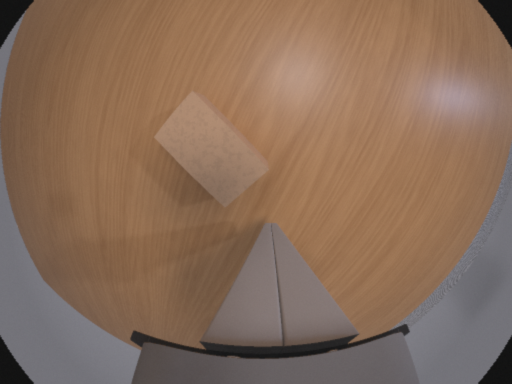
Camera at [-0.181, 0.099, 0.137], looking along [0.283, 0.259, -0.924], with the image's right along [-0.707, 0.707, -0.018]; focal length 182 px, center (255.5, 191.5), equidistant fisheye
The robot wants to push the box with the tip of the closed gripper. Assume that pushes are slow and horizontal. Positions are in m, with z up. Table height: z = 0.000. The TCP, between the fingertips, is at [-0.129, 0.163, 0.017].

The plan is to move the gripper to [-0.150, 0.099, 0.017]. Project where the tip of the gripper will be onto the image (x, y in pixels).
[227, 153]

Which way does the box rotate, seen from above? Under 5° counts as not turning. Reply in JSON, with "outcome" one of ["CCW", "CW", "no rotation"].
{"outcome": "CCW"}
